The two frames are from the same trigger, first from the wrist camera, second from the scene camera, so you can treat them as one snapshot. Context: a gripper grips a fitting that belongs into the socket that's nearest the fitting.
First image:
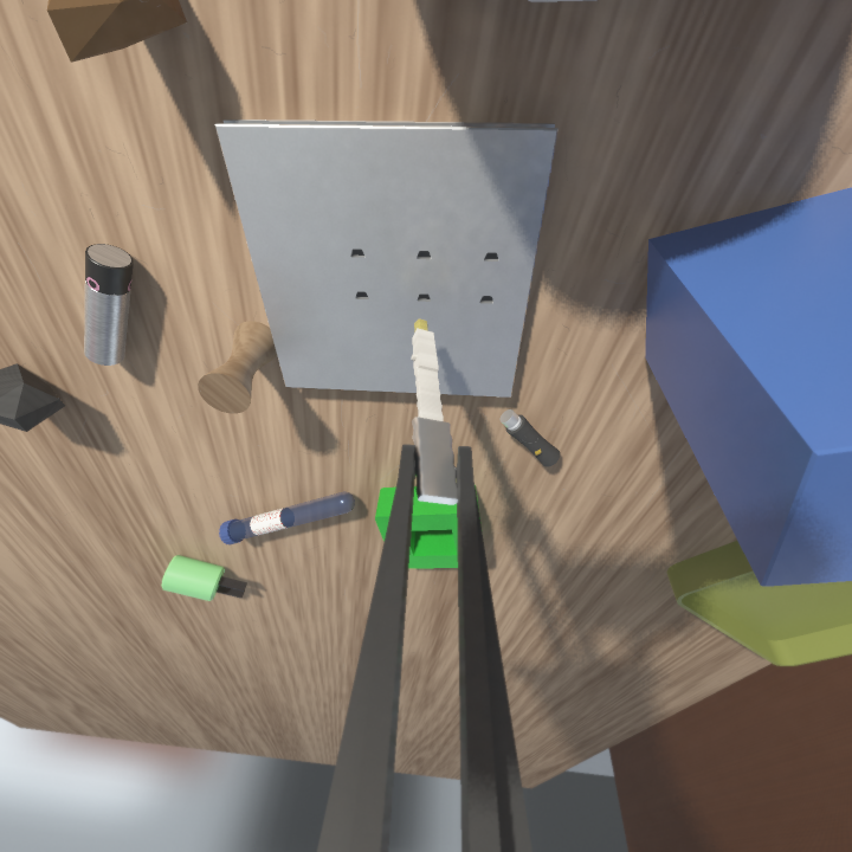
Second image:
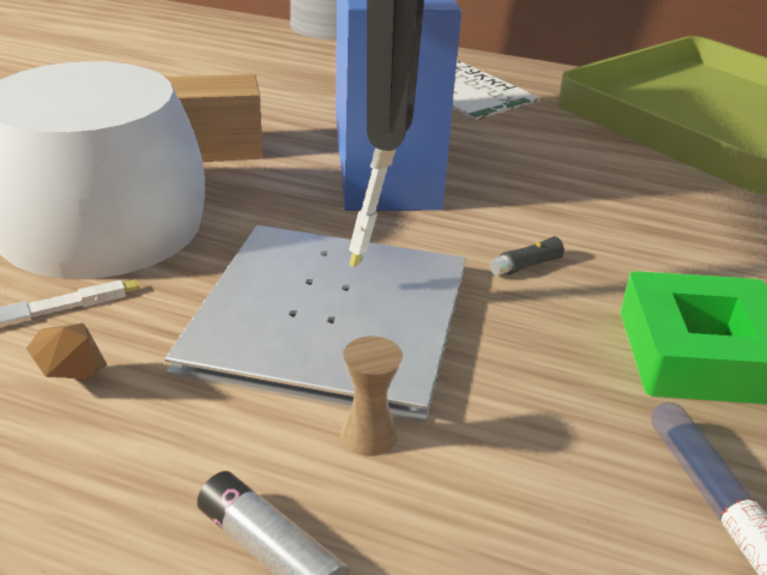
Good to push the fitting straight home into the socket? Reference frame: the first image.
No. Swing the fitting's back end 9 degrees to the left and 9 degrees nearer to the camera, pivoting on its leading end. Twist it 22 degrees anticlockwise, as seen from its back end. Move the fitting 3.2 mm nearer to the camera. Then slide it straight in.
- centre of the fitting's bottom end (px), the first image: (421, 322)
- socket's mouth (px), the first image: (423, 297)
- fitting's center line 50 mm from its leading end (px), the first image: (432, 440)
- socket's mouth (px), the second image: (345, 287)
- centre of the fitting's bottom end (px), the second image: (354, 264)
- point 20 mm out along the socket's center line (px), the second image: (346, 246)
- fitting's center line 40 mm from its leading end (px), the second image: (378, 174)
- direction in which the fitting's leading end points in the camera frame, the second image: [-0.25, 0.85, 0.47]
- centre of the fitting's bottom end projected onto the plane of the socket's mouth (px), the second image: (353, 288)
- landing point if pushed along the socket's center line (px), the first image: (424, 305)
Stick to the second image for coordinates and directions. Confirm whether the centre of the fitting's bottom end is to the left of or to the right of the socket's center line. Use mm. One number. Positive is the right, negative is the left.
3.1
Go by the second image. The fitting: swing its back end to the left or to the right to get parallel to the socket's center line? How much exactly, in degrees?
left, 12 degrees
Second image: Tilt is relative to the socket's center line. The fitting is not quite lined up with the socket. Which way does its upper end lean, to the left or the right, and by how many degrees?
To the right, 12°
